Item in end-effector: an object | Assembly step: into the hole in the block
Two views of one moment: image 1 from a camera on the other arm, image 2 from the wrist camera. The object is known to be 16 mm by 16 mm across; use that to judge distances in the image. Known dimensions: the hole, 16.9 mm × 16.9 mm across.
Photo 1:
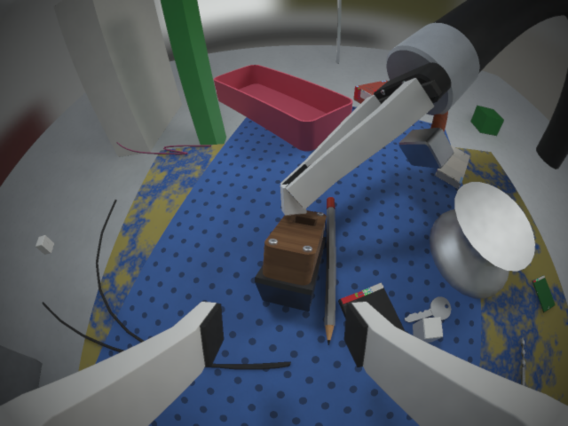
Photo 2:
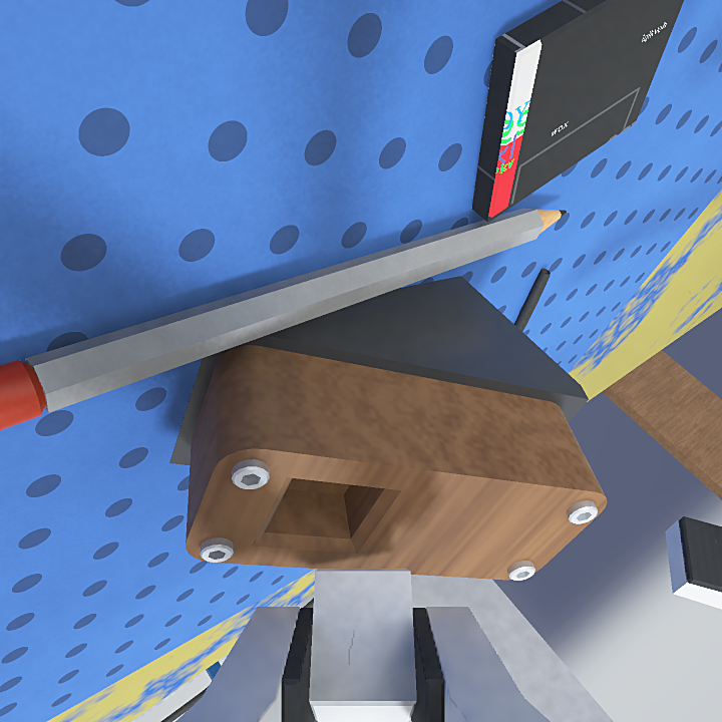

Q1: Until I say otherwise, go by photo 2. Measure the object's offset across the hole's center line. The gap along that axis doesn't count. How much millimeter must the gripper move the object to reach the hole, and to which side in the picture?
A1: 4.9 mm to the left
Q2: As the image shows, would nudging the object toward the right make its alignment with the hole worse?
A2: Yes
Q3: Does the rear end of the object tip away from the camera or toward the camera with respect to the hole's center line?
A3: away
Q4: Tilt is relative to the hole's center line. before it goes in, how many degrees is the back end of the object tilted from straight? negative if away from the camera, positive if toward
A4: -8°
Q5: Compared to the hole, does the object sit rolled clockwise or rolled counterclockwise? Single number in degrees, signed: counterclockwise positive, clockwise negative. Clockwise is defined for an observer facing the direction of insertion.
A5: 23
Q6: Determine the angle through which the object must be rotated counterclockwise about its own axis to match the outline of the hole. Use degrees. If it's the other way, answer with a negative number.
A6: -23
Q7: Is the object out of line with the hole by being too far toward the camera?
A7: No
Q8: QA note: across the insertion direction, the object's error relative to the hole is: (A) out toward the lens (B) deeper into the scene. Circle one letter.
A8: B
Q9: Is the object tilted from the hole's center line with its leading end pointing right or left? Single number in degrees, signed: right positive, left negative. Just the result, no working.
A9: 9
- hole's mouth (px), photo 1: (304, 219)
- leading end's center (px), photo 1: (293, 212)
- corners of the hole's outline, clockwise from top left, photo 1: (296, 213), (316, 217), (313, 225), (291, 221)
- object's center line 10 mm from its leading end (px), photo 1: (293, 199)
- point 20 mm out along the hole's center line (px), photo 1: (307, 195)
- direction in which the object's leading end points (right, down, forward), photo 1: [0.06, 0.97, 0.23]
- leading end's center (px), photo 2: (362, 583)
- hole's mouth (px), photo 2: (325, 518)
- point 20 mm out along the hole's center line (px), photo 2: (339, 632)
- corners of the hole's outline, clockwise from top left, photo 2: (294, 485), (387, 495), (352, 547), (264, 541)
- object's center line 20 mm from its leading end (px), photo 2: (362, 710)
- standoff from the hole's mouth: 7.7 mm
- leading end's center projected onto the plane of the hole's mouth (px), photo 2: (356, 545)
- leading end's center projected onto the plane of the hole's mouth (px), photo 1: (292, 221)
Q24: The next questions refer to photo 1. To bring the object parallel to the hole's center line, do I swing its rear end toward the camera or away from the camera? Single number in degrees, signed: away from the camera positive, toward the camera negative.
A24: -7
